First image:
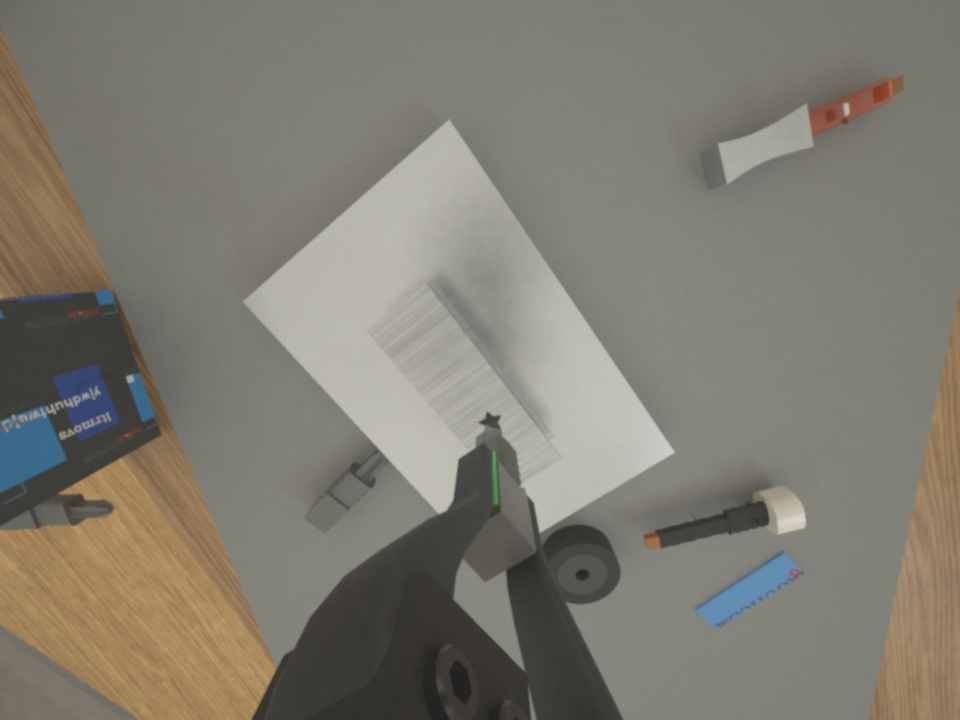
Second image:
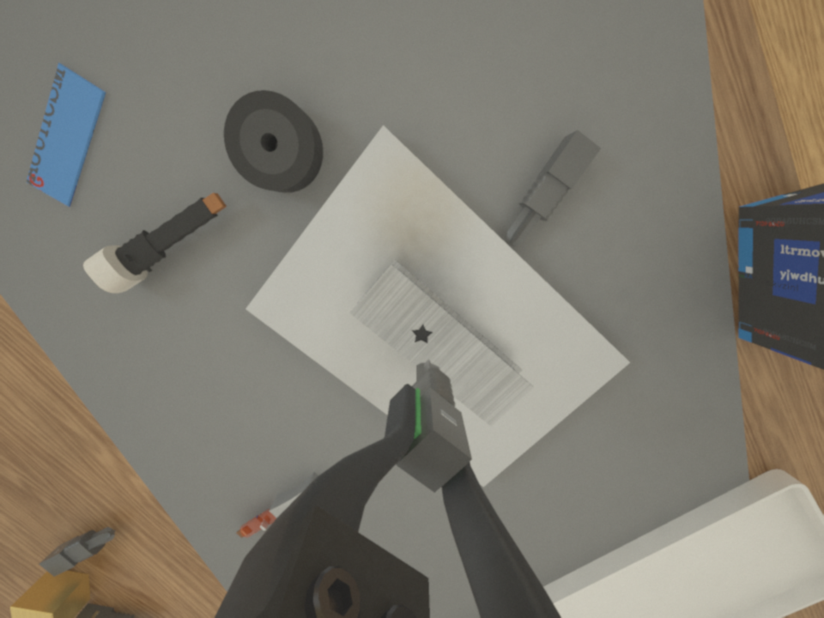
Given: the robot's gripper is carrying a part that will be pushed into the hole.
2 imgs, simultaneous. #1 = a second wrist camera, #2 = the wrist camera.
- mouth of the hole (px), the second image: (421, 334)
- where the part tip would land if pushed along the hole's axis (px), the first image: (489, 408)
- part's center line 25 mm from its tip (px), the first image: (491, 474)
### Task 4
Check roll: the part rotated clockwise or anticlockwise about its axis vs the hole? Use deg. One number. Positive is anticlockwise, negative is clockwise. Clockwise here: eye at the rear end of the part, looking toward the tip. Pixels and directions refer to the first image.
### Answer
0
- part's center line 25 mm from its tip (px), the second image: (429, 400)
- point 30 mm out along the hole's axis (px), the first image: (492, 464)
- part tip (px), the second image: (427, 365)
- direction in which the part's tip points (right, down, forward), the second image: [0.01, -0.29, 0.96]
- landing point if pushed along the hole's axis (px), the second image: (425, 345)
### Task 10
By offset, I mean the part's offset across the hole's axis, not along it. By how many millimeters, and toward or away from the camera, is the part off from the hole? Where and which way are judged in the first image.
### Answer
5.6 mm toward the camera.
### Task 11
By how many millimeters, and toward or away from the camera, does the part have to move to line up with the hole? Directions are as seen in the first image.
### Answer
5.6 mm away from the camera.
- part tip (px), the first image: (490, 431)
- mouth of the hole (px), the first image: (490, 422)
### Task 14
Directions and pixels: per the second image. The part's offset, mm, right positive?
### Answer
1.4 mm
